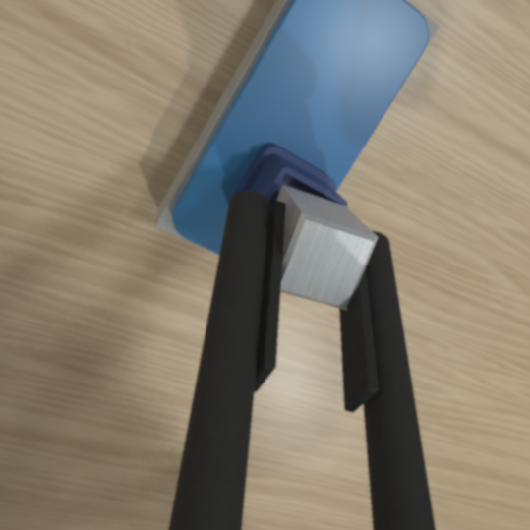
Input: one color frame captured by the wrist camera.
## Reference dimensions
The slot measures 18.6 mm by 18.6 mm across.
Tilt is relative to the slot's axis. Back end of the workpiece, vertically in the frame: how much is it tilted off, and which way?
3.0°, up
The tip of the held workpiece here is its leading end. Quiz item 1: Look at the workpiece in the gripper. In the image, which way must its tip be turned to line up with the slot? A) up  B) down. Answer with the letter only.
A
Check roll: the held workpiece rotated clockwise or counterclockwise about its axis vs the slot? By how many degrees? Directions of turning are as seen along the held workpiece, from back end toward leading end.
Counterclockwise, 10.6°
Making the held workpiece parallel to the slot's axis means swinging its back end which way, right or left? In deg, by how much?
Right, 2.6°
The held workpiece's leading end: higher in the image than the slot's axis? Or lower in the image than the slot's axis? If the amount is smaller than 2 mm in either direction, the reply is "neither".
neither
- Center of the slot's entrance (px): (297, 218)
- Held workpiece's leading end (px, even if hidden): (301, 225)
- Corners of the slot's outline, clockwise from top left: (286, 172), (342, 204), (307, 260), (250, 232)
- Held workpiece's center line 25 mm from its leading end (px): (323, 260)
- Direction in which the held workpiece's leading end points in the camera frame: [-0.20, -0.25, 0.95]
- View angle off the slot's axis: 23.1°
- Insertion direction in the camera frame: [-0.25, -0.30, 0.92]
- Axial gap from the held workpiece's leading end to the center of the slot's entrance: 5.6 mm
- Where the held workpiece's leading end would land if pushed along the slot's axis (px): (297, 218)
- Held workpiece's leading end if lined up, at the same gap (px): (301, 225)
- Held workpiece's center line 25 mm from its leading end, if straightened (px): (328, 265)
